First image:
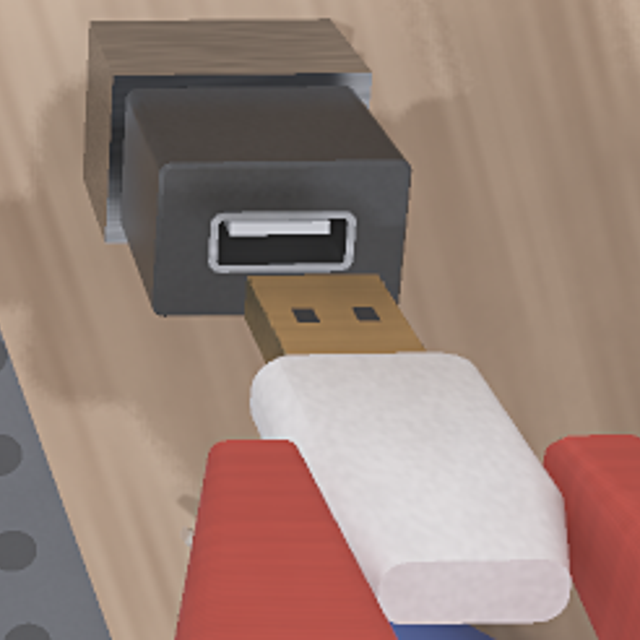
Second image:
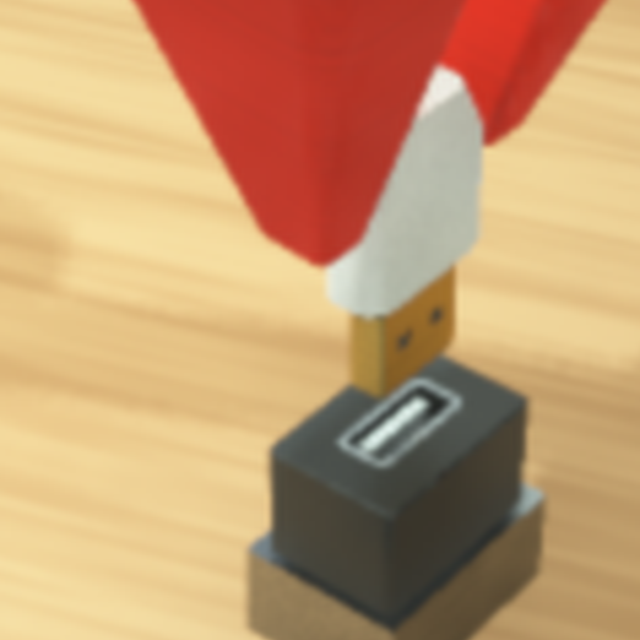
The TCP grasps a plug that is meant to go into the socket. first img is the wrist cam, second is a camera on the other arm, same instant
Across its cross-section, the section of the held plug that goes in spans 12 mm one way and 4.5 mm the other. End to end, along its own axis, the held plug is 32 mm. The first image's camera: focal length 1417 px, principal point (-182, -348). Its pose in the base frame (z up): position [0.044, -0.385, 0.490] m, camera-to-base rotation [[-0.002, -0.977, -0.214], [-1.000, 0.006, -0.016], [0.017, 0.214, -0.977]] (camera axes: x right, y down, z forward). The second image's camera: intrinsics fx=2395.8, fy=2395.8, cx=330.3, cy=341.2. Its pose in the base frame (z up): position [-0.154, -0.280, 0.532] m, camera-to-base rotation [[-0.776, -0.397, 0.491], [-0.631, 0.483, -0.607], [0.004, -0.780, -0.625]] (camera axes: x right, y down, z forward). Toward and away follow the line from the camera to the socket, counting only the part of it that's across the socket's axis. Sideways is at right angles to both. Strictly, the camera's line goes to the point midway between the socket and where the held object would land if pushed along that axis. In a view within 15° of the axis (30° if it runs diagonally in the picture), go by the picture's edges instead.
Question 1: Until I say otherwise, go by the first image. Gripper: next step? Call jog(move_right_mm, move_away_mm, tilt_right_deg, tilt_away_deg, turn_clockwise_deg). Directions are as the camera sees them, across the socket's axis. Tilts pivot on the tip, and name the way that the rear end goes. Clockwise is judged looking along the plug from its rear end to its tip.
jog(0.0, 0.0, 0, 1, 0)
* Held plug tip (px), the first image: (310, 295)
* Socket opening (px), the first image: (281, 241)
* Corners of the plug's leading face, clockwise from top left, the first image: (245, 274), (378, 272), (374, 316), (243, 318)
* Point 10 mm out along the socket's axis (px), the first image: (319, 311)
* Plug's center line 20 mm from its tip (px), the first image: (403, 464)
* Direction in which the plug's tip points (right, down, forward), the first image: [-0.02, -0.20, 0.98]
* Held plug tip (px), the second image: (402, 363)
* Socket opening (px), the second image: (400, 421)
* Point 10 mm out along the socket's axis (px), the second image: (403, 346)
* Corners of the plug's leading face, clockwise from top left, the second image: (348, 383), (420, 327), (455, 343), (383, 401)
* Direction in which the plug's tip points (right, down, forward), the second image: [0.00, 0.79, 0.62]
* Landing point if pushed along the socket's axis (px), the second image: (400, 422)
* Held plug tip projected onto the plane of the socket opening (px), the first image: (281, 241)
